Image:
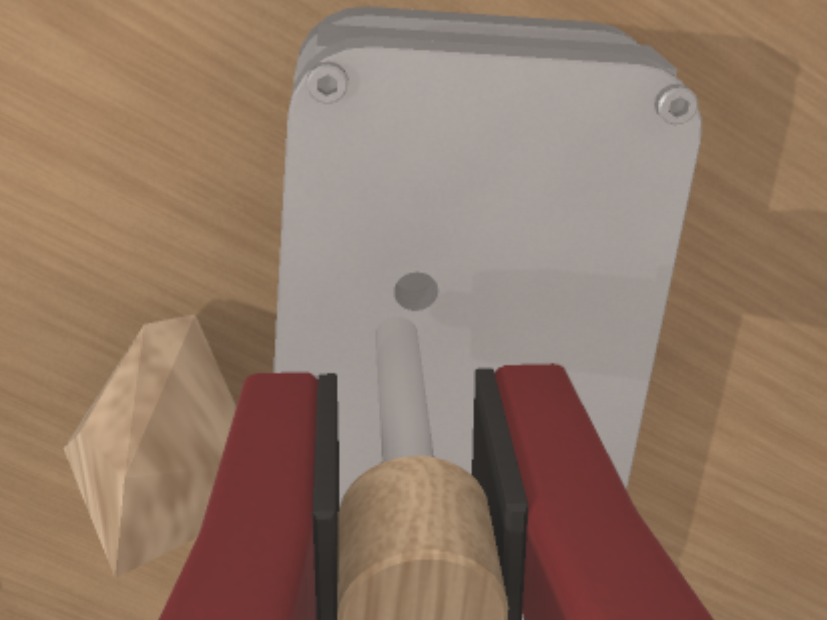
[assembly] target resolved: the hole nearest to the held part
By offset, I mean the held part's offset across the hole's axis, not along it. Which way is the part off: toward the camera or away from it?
Away from the camera, 1.5 mm.
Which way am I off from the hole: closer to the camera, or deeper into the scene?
Deeper into the scene.
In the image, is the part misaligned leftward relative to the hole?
Yes
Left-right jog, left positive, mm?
-3.8 mm
